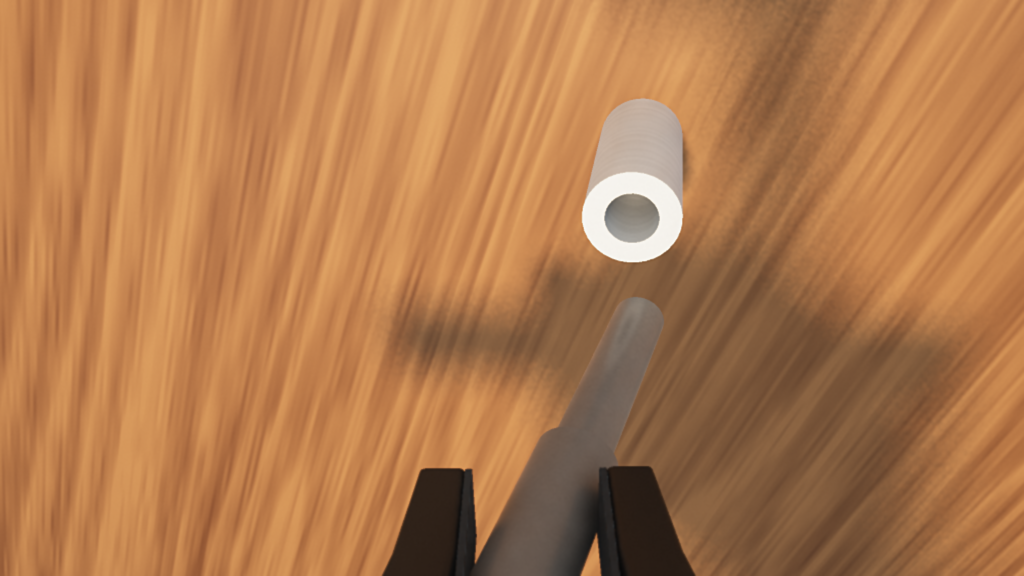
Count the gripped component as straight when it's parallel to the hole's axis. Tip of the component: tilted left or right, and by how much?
Right by 11°

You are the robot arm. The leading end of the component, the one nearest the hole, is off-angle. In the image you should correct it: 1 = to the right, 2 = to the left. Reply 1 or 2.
2

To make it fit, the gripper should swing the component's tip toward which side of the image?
Left

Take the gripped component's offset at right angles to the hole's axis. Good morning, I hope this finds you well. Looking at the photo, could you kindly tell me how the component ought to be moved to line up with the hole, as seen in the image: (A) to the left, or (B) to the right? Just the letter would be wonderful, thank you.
A

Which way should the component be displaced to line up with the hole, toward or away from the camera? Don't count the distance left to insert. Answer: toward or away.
toward
